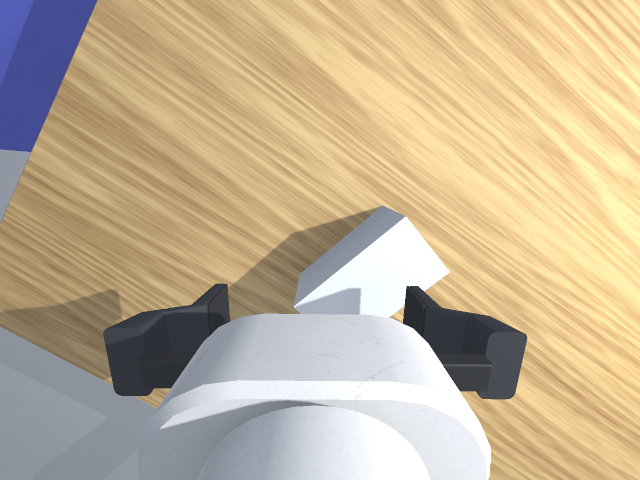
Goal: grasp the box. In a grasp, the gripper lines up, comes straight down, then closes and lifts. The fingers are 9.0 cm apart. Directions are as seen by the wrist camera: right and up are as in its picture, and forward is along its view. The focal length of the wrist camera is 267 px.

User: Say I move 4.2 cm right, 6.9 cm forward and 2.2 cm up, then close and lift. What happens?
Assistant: A finger hits the box on the way in.

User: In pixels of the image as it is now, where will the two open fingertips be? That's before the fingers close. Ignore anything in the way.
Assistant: (314, 253) and (430, 254)

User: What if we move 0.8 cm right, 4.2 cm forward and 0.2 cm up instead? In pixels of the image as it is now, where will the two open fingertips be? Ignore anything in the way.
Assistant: (262, 284) and (396, 286)

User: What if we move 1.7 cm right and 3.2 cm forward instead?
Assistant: (272, 291) and (414, 292)

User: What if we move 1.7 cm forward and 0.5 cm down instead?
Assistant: (238, 305) and (395, 307)

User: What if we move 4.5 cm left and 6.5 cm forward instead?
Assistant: (198, 282) and (317, 284)

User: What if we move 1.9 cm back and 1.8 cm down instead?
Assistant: (214, 354) and (417, 356)

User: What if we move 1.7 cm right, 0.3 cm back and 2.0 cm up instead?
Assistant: (260, 263) and (439, 265)

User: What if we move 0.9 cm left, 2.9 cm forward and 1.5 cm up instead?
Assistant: (231, 268) and (375, 269)

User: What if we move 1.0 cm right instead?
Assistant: (249, 303) and (424, 305)
